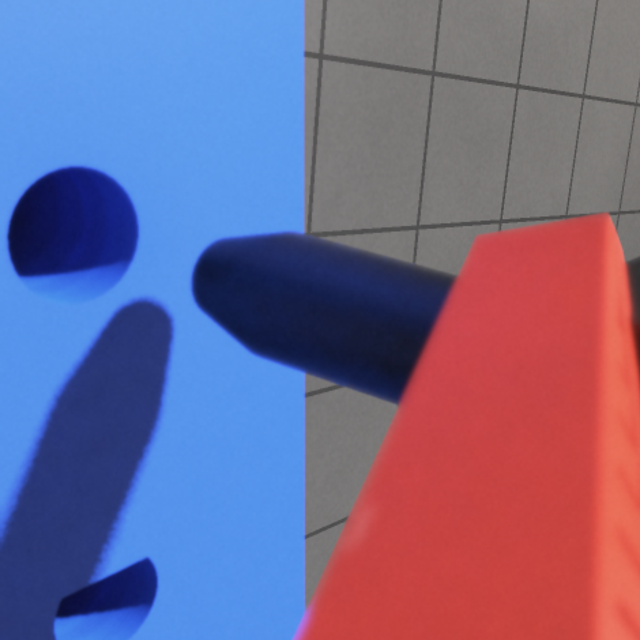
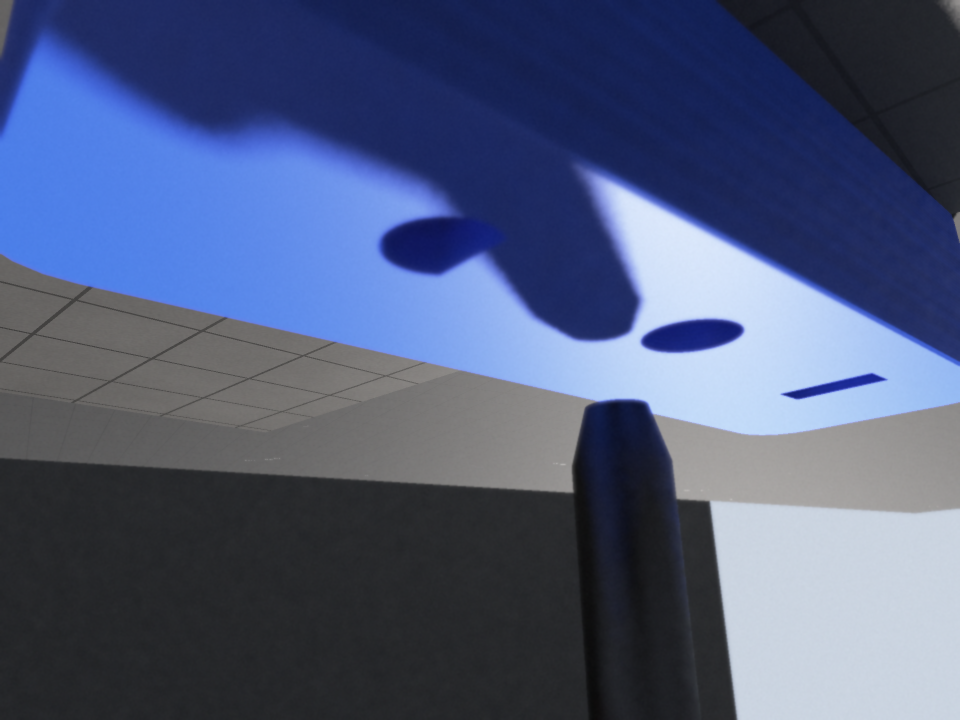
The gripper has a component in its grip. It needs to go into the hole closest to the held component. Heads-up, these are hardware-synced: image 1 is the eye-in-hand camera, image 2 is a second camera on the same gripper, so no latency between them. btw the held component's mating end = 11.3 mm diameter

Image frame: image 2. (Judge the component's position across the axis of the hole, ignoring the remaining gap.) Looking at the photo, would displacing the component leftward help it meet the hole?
No
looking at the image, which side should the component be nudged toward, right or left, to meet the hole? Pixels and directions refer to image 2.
right
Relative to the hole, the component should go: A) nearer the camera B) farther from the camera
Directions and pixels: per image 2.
A
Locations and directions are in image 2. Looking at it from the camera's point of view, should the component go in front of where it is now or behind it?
front
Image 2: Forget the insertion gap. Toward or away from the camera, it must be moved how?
Toward the camera
